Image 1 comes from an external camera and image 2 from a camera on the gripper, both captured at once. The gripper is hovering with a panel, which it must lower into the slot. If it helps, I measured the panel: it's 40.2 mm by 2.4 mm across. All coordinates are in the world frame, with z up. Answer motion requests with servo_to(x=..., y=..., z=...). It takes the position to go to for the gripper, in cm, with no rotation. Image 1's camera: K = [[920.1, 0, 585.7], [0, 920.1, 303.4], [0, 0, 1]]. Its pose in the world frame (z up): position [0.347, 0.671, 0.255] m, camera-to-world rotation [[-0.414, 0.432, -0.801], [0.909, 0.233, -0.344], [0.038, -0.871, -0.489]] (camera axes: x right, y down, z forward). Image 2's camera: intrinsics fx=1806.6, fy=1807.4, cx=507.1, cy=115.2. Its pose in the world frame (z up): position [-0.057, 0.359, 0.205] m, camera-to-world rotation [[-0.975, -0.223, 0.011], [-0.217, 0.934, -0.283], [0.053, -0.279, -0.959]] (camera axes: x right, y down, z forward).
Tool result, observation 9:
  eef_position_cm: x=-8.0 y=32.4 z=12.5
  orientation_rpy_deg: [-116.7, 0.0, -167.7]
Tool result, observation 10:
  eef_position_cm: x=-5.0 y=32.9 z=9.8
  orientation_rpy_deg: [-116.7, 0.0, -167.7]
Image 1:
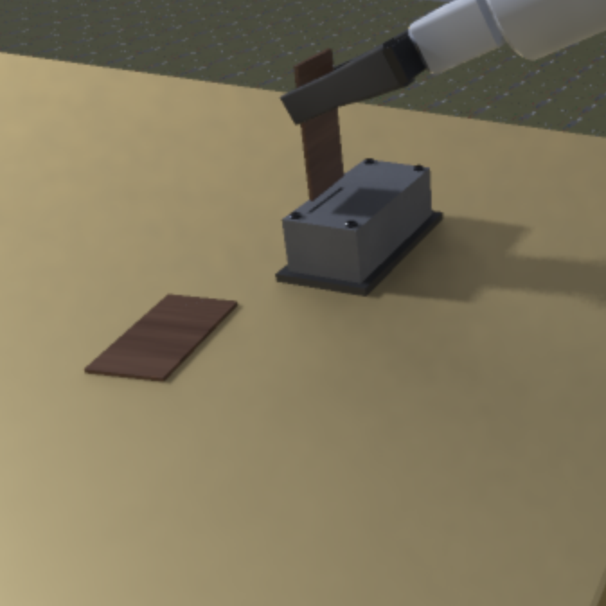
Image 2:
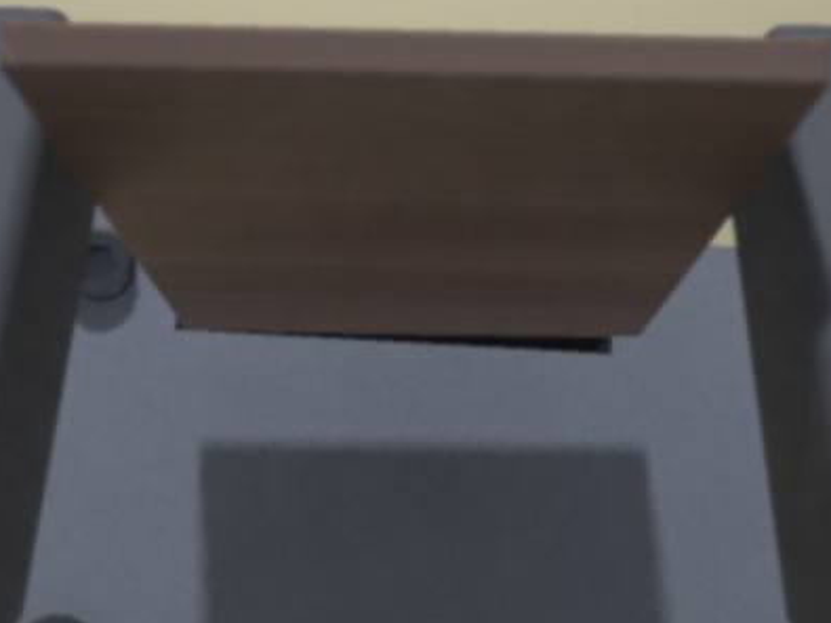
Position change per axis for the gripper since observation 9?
x=3.0 y=0.5 z=-2.7
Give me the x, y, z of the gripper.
x=-5.0 y=32.9 z=9.8
